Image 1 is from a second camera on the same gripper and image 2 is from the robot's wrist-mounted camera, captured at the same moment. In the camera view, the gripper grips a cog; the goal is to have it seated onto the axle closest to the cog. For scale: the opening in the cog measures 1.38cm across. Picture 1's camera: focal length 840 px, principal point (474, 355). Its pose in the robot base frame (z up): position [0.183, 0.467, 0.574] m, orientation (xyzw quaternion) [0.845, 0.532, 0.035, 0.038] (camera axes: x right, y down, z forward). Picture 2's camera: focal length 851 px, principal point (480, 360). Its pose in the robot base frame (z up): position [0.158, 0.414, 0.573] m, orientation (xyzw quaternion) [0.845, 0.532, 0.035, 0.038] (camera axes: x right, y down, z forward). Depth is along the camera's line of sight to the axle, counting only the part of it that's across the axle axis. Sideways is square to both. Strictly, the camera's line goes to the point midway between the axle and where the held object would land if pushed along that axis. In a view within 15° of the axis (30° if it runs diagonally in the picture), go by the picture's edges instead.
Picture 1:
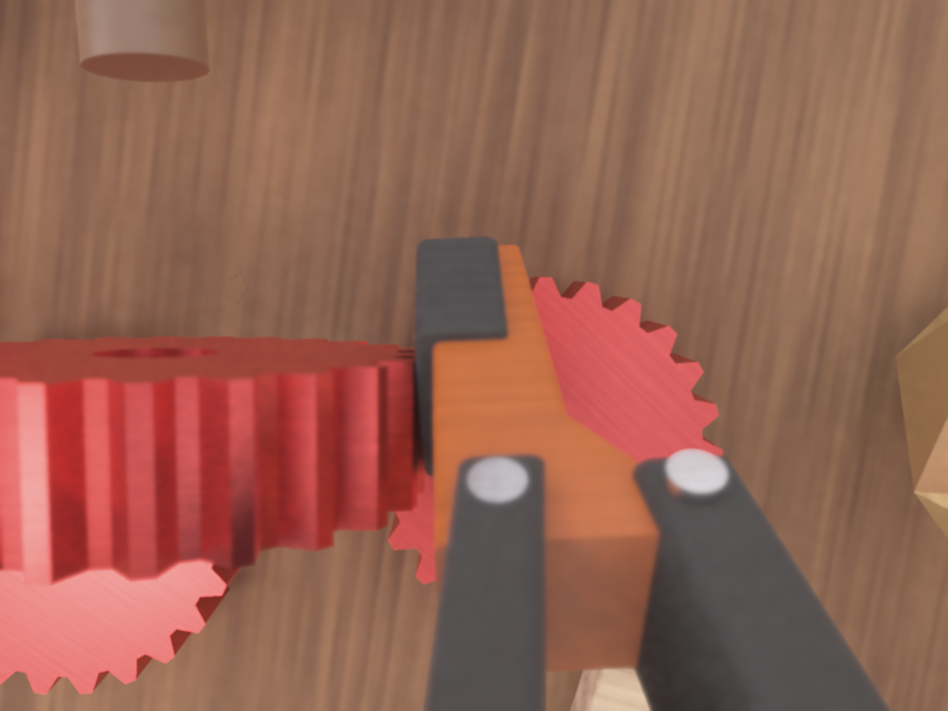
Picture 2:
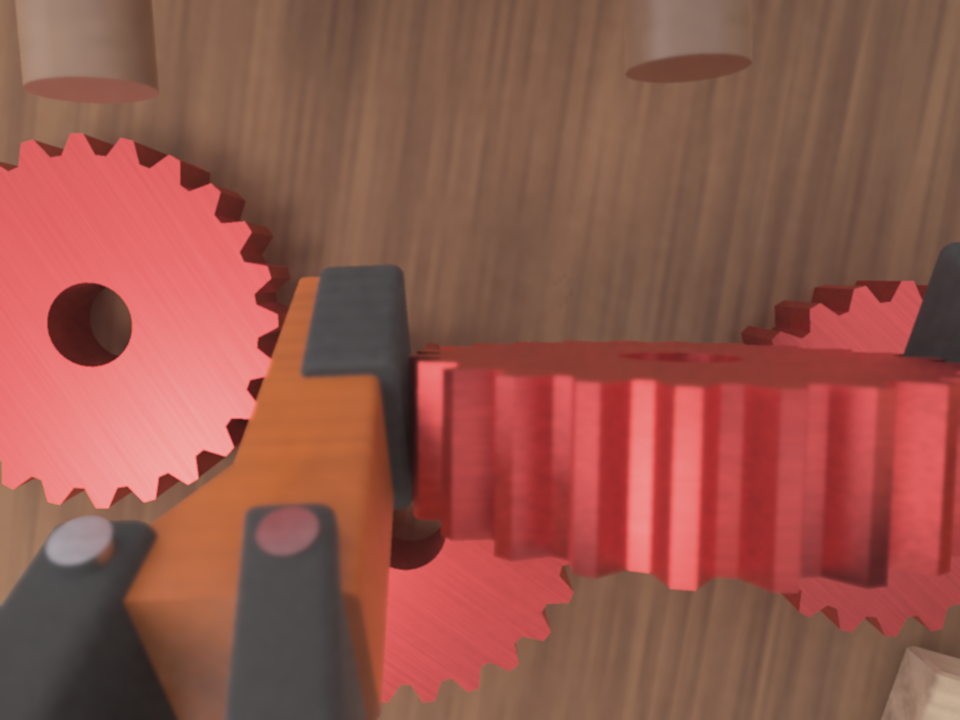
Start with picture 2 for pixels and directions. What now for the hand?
Swing the cog's tail end 3° to the right, pivoting on its leading end. Move the cog 1.2 mm to the right. Then slide it straight on.
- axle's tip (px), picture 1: (146, 68)
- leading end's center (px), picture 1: (157, 352)
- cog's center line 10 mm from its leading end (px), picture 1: (159, 439)
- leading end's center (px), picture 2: (680, 357)
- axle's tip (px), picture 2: (687, 69)
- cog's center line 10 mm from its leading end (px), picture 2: (678, 445)
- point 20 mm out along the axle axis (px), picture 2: (690, 255)
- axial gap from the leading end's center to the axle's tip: 31.2 mm
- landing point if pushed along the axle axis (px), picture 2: (676, 69)
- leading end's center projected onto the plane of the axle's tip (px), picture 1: (134, 68)
